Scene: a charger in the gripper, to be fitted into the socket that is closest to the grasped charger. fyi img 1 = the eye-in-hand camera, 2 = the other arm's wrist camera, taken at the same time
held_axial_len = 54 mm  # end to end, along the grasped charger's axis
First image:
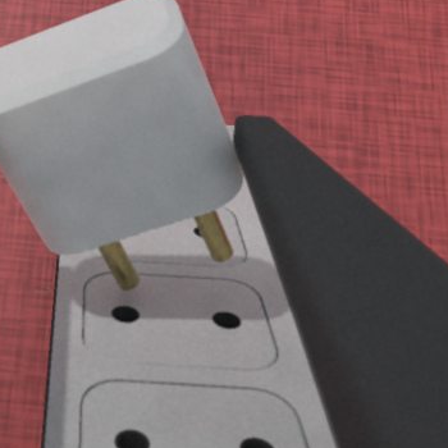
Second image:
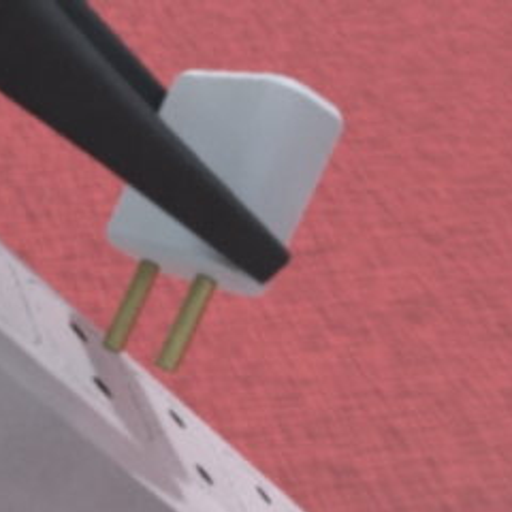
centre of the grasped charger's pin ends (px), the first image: [175, 269]
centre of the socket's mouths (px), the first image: [175, 317]
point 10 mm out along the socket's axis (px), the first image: [180, 271]
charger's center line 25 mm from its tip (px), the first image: [130, 177]
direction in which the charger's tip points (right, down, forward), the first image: [0.40, 0.77, 0.50]
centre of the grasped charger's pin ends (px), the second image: [136, 360]
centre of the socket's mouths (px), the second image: [89, 358]
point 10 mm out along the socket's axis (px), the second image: [129, 324]
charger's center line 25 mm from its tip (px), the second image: [193, 238]
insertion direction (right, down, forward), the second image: [-0.72, 0.61, 0.33]
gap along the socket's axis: 5.8 mm
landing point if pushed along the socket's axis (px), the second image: [113, 379]
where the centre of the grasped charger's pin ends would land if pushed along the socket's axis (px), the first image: [173, 294]
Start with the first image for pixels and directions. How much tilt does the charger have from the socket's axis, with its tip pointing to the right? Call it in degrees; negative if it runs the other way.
23
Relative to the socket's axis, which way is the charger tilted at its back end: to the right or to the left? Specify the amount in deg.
23° left
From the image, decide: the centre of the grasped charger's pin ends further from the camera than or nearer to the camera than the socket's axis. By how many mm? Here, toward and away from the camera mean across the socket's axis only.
7.1 mm further
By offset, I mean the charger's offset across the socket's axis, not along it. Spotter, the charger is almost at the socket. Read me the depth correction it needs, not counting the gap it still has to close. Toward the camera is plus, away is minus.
+7.1 mm
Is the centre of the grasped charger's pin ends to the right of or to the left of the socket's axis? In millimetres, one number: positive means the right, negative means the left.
-0.9
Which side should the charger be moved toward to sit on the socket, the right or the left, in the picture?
right
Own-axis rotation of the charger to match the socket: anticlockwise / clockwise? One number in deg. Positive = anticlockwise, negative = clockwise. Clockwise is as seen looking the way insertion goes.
-1
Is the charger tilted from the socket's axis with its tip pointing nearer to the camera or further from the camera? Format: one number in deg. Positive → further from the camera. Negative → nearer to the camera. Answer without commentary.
17
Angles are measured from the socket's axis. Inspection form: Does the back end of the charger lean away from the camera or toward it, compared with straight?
The back end leans 17° toward the camera.
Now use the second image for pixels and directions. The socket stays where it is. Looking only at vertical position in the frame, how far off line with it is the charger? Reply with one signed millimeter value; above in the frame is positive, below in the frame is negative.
-6.0 mm
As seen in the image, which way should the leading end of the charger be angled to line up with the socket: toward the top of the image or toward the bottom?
top
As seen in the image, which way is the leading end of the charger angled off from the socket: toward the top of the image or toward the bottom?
bottom
